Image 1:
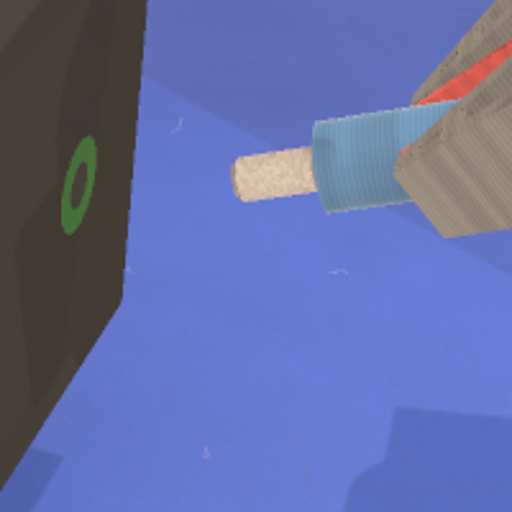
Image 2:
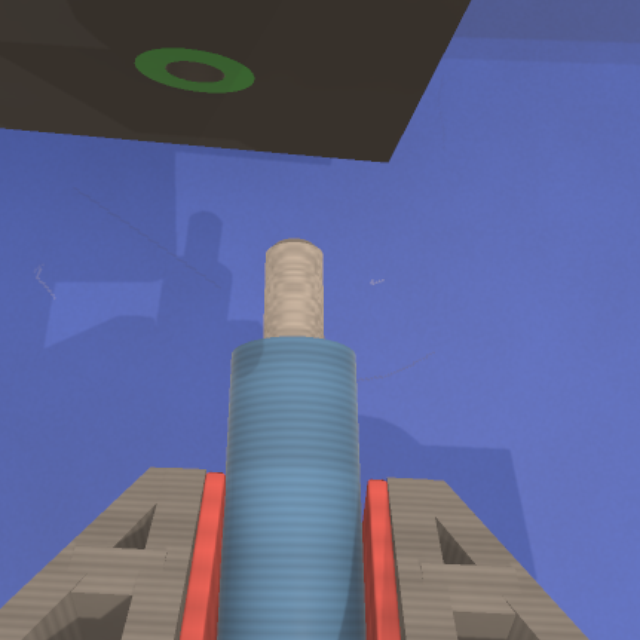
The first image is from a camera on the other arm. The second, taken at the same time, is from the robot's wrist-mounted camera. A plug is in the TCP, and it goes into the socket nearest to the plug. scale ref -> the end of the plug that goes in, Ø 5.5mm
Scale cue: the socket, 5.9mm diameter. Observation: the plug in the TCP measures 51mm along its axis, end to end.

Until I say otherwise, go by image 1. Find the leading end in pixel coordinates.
(235, 180)

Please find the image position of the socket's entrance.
(78, 185)

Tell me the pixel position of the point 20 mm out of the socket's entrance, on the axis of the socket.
(240, 223)

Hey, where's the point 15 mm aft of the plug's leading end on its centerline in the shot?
(354, 162)

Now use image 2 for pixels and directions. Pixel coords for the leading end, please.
(294, 247)

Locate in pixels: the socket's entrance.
(195, 72)

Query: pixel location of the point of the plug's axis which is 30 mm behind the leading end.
(291, 598)

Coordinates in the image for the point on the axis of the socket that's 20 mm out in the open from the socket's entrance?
(170, 272)

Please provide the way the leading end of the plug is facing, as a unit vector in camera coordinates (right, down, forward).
[0.01, -0.88, 0.48]

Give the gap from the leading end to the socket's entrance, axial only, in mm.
16 mm

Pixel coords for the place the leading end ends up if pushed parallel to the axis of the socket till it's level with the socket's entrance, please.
(310, 84)

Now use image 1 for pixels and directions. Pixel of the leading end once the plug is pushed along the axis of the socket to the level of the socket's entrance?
(109, 151)

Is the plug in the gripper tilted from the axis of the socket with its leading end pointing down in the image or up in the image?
down

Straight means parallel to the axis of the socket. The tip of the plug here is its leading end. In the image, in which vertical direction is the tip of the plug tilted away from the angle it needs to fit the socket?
Down

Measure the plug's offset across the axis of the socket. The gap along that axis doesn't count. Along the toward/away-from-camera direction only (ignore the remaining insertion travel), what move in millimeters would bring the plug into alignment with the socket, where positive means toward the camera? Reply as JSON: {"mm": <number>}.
{"mm": 10}

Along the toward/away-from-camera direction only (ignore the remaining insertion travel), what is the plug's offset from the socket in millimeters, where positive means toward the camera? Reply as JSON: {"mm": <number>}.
{"mm": -10}

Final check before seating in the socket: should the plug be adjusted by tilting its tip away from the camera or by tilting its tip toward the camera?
It should be adjusted by tilting its tip 6° toward the camera.

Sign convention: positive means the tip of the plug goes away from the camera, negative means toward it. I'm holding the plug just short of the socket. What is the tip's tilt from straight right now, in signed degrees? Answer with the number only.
6

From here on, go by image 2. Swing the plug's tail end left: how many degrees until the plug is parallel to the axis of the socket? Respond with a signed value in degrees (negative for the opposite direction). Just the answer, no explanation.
3
